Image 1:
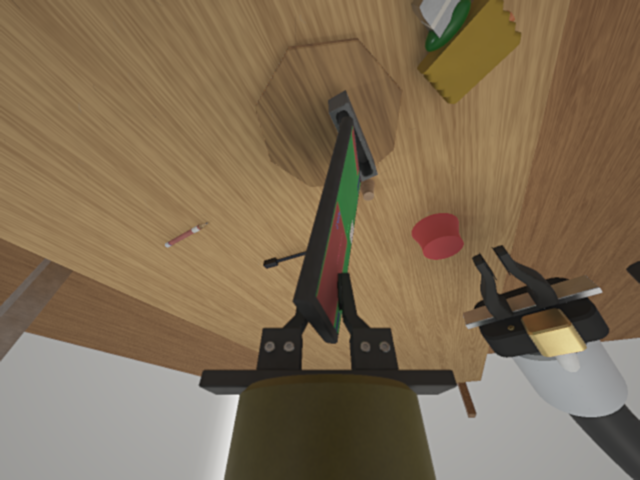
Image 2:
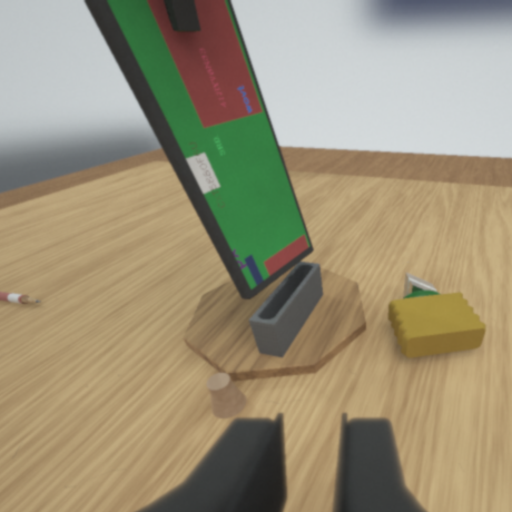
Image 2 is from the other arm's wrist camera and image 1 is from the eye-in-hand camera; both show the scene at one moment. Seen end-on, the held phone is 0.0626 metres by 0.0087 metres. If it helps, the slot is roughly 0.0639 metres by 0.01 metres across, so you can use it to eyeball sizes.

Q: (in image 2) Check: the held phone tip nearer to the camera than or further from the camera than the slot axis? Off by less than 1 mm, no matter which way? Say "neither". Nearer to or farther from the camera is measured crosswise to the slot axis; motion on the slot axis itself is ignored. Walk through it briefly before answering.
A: Image 2: tip at [281, 272], slot at [288, 288]
Image 1: tip at [352, 154], slot at [356, 147]
Let g be the gap along the axis, d the offset away from image 2's camera, and s the offset to the right in image 2
s ≈ -2.4 mm
In image 2 it looks 10.0 mm out along the axis: 0.85 g + 0.53 d = 10.0
In image 1 it looks 4.2 mm out along the axis: 0.49 g - 0.64 d - 0.6 s = 4.2
Solving: g = 9.8 mm, d = 3.2 mm
Answer: further
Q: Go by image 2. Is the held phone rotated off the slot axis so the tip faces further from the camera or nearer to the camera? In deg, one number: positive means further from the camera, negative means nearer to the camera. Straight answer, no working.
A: -7
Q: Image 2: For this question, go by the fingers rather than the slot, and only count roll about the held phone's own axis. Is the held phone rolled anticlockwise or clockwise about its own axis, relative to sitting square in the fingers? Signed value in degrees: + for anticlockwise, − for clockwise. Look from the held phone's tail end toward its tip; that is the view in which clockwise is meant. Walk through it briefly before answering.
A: Across its tip, its midline runs from [246, 299] to [310, 250]
Square in the fingers, that would run from [239, 297] to [317, 251]
So it's rolled about 13° anticlockwise
Answer: 13
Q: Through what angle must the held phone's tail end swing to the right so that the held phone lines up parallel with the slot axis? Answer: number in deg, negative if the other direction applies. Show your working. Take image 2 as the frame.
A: Tip at [281, 272]
50 mm back along its center line: [246, 188]
If it were straight, that would be at [263, 187]
The difference has a component of 17.8 px to the left
At about 1.97 px/mm, that's 17.8 / 1.97 = 9.0 mm
Its tail end leans asin(9.0 / 50) = 10° that way, so its tip points to the right
Answer: 10
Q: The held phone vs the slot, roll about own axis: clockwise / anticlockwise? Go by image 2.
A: clockwise
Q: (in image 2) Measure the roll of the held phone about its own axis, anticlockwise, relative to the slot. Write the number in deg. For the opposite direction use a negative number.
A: -15
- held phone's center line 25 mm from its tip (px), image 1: [348, 174]
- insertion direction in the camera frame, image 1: [0.00, -0.76, 0.65]
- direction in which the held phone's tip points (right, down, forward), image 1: [0.19, -0.80, 0.56]
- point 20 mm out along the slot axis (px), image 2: [282, 259]
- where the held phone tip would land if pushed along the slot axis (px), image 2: [284, 286]
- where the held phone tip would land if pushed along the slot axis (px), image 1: [351, 147]
